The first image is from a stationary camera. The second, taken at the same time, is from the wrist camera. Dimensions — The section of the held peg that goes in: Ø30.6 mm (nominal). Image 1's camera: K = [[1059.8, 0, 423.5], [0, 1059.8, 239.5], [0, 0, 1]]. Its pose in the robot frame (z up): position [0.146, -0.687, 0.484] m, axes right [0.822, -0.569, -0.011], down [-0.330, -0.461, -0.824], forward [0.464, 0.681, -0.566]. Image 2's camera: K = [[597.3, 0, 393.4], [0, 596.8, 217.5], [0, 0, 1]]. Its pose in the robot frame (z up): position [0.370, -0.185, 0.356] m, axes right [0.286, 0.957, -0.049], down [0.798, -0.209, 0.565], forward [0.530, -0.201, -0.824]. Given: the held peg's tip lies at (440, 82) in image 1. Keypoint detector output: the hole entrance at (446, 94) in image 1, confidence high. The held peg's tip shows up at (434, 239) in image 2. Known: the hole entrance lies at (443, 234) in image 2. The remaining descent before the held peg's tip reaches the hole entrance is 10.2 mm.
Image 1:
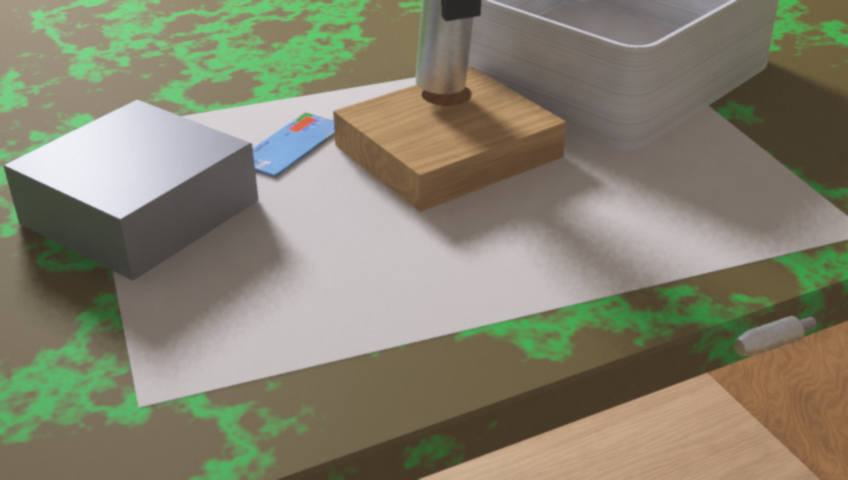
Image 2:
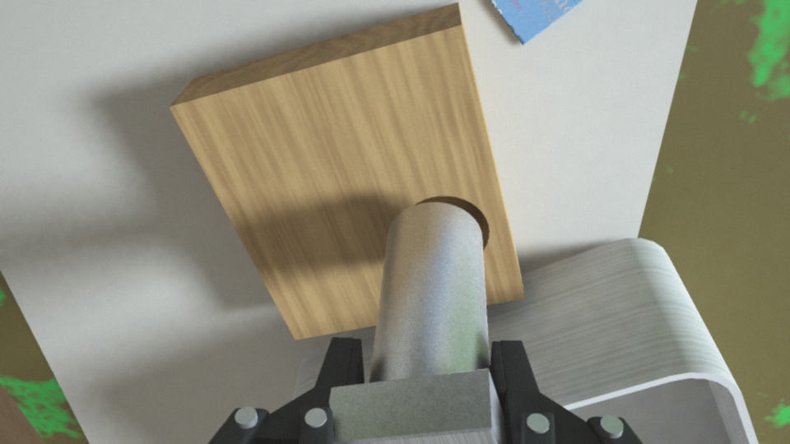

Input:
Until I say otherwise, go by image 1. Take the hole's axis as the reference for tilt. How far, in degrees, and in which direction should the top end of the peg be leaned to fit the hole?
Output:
5.3° to the left
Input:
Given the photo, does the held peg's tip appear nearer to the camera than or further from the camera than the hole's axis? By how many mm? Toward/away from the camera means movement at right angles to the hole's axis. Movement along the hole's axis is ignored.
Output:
nearer, 4.8 mm
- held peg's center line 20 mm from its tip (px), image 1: (443, 52)
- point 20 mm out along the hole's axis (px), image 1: (446, 64)
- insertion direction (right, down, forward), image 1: [0.01, 0.82, 0.57]
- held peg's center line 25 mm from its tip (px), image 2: (432, 295)
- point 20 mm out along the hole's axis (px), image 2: (444, 271)
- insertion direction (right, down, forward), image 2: [0.05, -0.56, 0.82]
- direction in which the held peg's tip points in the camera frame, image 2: [0.07, -0.63, 0.77]
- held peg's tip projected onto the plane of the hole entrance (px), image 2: (434, 221)
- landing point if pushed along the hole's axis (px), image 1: (440, 97)
